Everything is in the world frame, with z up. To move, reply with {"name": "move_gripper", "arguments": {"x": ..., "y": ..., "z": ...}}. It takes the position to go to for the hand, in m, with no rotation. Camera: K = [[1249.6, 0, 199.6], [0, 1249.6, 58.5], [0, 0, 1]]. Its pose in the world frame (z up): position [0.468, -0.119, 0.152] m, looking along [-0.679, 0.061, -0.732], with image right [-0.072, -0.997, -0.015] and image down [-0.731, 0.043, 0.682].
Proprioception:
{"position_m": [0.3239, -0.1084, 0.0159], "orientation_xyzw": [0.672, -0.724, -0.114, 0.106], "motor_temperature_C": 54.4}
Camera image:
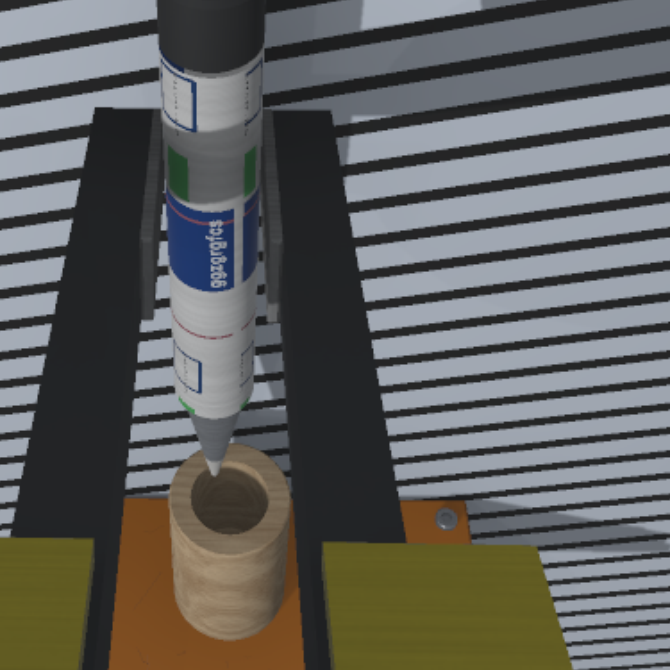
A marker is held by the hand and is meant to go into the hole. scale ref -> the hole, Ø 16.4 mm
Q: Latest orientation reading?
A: [0.672, -0.724, -0.114, 0.106]
